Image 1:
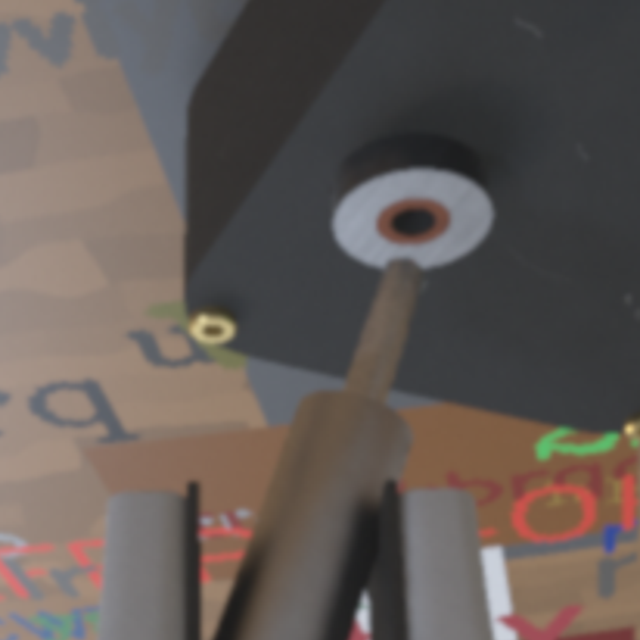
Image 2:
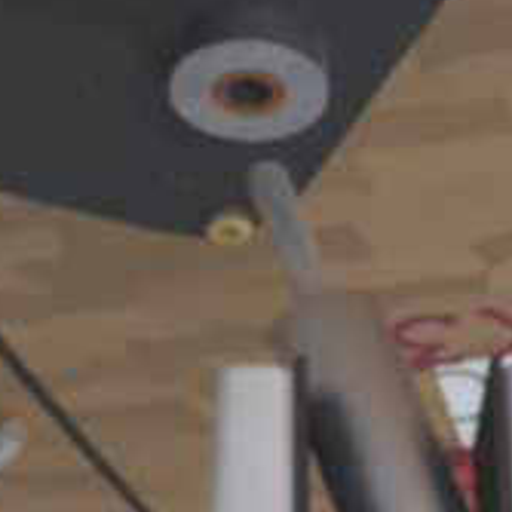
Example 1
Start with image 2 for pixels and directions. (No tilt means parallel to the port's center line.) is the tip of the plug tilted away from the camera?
yes

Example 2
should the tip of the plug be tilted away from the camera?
no

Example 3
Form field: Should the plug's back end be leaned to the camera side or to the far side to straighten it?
The back end should be leaned 2° to the far side.

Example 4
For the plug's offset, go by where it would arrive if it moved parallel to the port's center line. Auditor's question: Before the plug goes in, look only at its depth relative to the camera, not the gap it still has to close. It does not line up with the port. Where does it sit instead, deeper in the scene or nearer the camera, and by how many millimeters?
Deeper in the scene, 3 mm

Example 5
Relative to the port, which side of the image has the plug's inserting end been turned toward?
Left

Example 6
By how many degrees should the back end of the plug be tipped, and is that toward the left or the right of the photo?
19°, toward the left.

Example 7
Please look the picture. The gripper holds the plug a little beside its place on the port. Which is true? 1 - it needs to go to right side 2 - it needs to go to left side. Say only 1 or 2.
2

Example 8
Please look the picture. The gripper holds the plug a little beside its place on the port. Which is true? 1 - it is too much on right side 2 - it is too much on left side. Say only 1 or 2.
1
